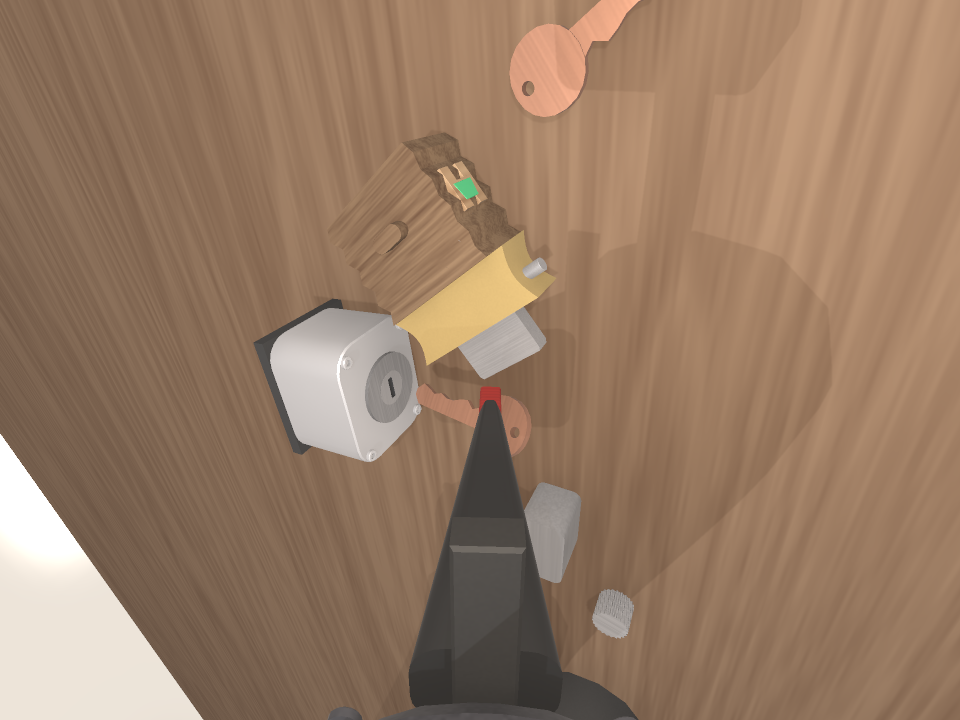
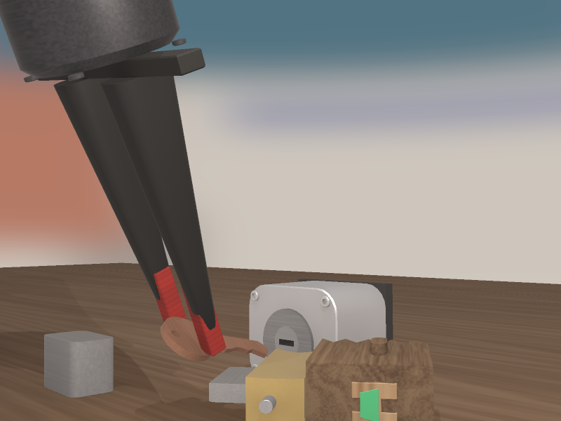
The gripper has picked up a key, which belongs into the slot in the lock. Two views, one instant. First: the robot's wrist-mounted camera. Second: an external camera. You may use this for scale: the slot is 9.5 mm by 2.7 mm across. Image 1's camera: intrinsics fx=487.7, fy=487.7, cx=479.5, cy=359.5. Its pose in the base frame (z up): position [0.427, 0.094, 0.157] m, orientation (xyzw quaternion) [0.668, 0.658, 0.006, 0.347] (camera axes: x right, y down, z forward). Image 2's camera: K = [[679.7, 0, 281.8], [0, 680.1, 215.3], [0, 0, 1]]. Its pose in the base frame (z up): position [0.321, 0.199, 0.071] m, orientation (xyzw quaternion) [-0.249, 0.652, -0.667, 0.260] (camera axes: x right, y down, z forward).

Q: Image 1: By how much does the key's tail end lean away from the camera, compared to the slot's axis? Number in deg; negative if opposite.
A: -10.1
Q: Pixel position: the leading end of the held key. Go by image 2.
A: (266, 350)
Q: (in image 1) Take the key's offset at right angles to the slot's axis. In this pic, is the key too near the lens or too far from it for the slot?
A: Too far
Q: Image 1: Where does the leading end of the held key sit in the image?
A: (418, 391)
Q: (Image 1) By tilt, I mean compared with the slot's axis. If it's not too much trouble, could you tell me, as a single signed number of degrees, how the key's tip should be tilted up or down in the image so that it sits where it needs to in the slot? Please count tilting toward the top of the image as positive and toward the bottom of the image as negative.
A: -8.5°
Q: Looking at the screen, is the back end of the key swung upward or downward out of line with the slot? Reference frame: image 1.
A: downward
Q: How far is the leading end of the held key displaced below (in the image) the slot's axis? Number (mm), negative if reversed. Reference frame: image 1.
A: -0.7
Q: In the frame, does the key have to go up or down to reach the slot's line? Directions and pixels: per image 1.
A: It has to go down in the frame.
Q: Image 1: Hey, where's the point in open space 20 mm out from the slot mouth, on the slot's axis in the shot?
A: (431, 395)
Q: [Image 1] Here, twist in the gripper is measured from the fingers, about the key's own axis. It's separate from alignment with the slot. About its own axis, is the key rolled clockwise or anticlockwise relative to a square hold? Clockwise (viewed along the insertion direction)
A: clockwise
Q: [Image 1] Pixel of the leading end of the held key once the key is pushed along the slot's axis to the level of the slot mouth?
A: (394, 386)
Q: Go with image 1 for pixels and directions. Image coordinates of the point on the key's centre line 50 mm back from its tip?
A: (513, 431)
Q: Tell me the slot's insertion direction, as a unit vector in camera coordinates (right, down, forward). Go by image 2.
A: [0.70, 0.01, 0.72]
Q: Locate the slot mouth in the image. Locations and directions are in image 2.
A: (286, 342)
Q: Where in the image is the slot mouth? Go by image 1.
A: (391, 387)
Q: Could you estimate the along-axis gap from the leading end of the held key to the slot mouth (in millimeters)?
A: 12.3 mm
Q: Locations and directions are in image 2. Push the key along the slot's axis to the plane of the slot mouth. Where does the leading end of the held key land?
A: (285, 347)
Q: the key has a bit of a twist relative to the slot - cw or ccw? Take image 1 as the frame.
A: cw
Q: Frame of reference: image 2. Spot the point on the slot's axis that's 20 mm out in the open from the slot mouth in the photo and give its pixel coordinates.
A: (254, 348)
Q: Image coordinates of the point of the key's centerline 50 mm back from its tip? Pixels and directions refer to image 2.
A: (176, 337)
